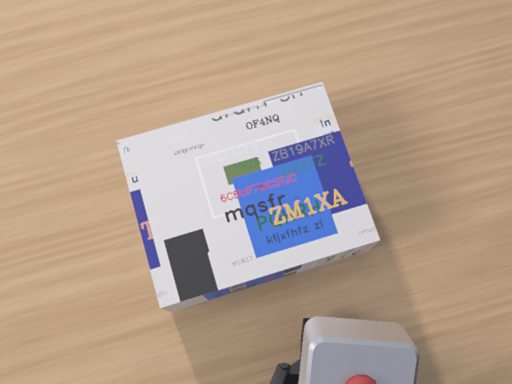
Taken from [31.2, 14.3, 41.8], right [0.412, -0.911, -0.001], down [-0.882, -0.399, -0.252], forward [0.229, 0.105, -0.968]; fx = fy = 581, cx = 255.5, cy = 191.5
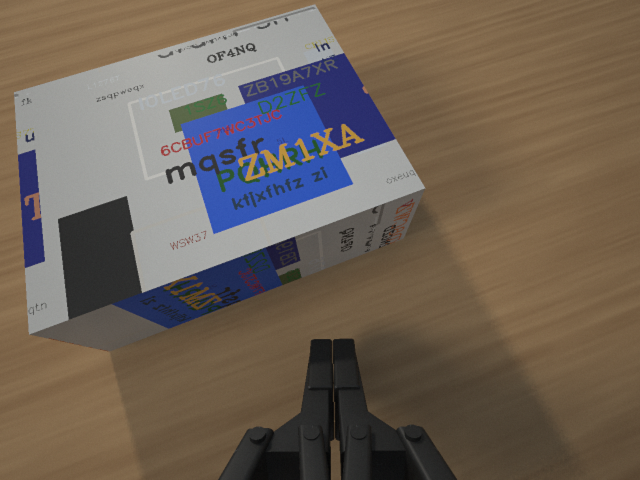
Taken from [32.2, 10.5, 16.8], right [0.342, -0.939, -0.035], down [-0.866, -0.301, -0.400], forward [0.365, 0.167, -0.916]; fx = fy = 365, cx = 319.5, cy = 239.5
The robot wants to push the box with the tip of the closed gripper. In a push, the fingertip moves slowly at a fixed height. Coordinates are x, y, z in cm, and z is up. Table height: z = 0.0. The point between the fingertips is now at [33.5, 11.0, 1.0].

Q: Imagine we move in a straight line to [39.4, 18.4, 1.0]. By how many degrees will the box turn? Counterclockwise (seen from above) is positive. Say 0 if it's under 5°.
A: 0
